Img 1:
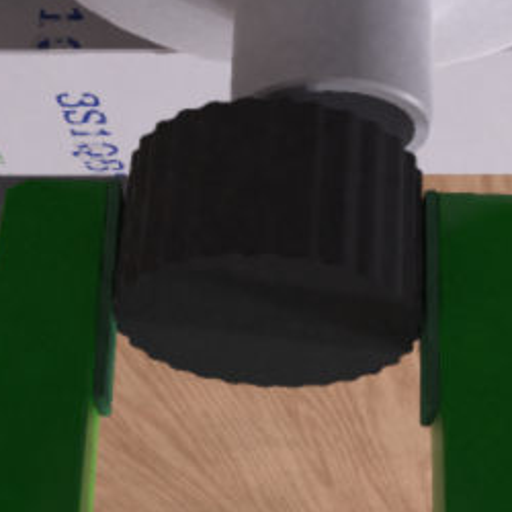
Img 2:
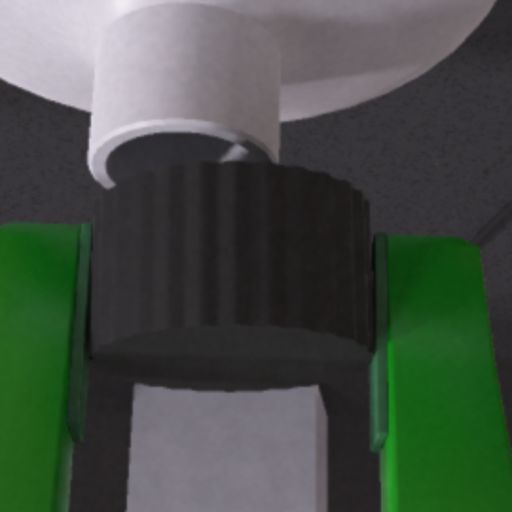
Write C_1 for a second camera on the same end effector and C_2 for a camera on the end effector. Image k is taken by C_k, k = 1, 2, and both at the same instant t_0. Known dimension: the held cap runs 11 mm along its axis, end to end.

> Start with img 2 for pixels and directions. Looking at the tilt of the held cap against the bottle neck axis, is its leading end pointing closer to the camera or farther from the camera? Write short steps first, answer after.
If it were straight, the held cap would be seen about 64° from end-on
It's seen about 70° from end-on
Its rear end leans 70 - 64 = 6° farther from the camera, so its leading end points closer to the camera
Answer: Closer
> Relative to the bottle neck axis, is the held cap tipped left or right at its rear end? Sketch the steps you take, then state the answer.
Leading end at [231, 212]
10 mm back along its center line: [232, 341]
If it were straight, that would be at [227, 337]
The difference has a component of 5.1 px right
At about 13.79 px/mm, that's 5.1 / 13.79 = 0.4 mm
Its rear end leans asin(0.4 / 10) = 2° that way, so its leading end points left
Answer: Right
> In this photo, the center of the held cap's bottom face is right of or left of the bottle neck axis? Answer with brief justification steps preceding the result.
Leading end at [231, 212], bottle neck at [183, 170]
Gap along the axis ≈ 3.7 mm
Pushed straight on, it lands at [233, 168]
Its miss has a component of 49.5 px right
Scale that way ≈ 13.11 px/mm
Offset = 49.5 / 13.11 = 3.8 mm
Answer: Right
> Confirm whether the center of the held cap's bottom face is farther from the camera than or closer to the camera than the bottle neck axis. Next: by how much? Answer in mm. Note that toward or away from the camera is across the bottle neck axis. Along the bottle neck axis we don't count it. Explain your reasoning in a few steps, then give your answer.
Img 2: leading end at [231, 212], bottle neck at [183, 170]
Img 1: leading end at [276, 180], bottle neck at [331, 130]
Let g be the gap along the axis, d the offset away from img 2's camera, and s the offset to the right in img 2
s ≈ 3.8 mm
In img 2 it looks 2.9 mm out along the axis: 0.88 g + 0.47 d - 0.01 s = 2.9
In img 1 it looks 3.5 mm out along the axis: 0.89 g - 0.45 d - 0.03 s = 3.5
Solving: g = 3.7 mm, d = -0.7 mm
Answer: Closer, 0.7 mm
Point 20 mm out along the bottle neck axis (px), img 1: [326, 401]
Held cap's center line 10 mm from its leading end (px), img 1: [267, 307]
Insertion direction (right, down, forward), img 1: [0.03, -0.93, 0.36]
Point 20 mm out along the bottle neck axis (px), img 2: [171, 421]
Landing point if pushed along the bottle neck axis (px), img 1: [277, 132]
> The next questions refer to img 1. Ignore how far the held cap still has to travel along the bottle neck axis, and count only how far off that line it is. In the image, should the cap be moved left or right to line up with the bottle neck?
Right
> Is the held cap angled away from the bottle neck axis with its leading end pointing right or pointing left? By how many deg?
Right, 2°
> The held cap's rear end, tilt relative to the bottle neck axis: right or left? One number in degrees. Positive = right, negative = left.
-2
